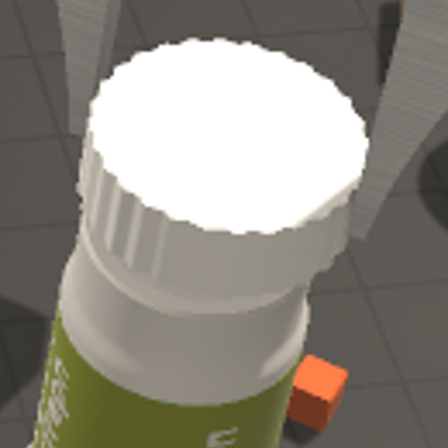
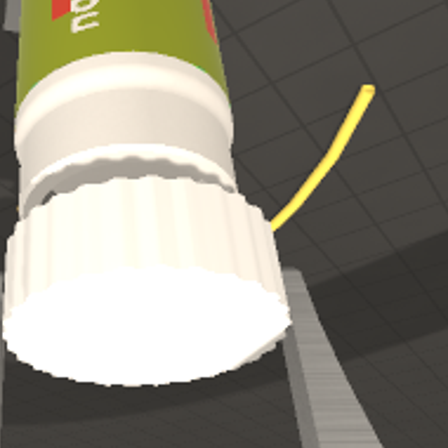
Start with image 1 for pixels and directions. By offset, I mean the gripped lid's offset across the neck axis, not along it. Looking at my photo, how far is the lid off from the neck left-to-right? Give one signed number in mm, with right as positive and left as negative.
+1.4 mm
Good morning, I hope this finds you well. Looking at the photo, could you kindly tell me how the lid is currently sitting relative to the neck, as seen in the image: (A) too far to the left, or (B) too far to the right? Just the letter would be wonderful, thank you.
B
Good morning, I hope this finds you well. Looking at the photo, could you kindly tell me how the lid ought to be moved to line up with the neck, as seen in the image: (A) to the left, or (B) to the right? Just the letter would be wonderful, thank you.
A
